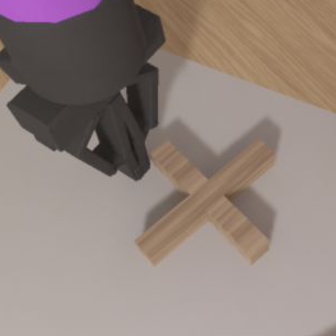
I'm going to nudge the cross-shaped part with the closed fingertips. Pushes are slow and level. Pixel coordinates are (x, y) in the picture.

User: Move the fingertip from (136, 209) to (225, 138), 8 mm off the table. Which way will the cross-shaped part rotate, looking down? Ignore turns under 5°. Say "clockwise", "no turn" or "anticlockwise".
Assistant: clockwise
